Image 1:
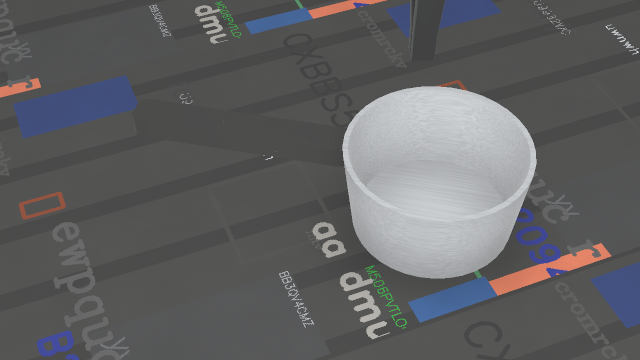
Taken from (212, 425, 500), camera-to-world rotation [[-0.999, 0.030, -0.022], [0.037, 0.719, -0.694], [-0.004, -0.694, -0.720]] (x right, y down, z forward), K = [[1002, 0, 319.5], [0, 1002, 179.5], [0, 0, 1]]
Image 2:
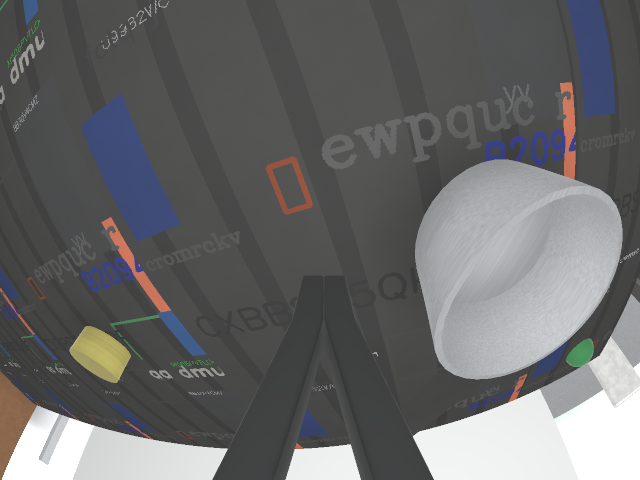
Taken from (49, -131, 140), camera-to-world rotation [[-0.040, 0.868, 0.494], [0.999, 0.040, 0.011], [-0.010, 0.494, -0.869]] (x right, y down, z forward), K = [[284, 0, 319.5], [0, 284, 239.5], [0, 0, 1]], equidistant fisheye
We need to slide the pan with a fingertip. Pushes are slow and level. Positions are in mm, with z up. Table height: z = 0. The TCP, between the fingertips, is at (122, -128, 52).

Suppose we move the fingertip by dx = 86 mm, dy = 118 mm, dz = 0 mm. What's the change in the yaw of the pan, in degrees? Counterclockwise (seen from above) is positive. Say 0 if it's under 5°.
25

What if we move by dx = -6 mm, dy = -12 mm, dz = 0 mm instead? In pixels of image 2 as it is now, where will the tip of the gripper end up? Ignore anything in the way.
(293, 277)

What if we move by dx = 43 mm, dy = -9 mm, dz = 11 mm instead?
(300, 373)

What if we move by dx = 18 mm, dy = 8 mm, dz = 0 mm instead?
(340, 323)

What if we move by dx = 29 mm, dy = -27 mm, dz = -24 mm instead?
(270, 302)

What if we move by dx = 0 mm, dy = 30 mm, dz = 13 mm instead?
(403, 315)

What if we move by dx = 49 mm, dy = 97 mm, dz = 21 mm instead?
(498, 382)

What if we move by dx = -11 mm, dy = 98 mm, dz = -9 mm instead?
(523, 261)

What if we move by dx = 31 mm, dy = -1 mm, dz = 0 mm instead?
(318, 341)
